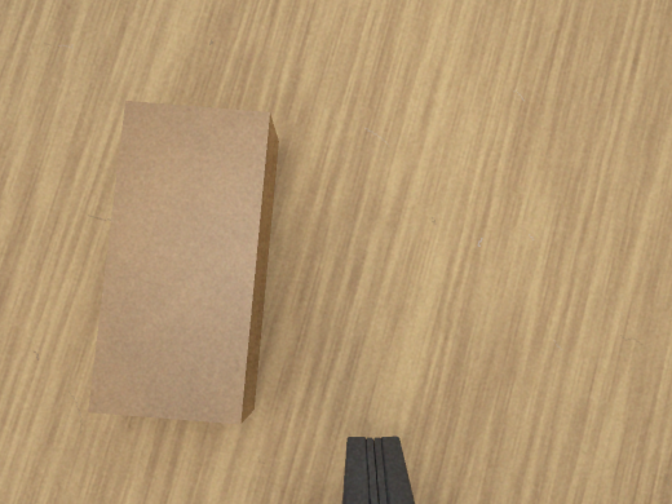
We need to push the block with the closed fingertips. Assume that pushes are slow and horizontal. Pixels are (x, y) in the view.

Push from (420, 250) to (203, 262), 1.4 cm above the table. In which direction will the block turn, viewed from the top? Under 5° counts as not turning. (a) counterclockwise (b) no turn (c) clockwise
b

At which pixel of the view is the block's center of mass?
(193, 263)

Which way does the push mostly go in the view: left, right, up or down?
left
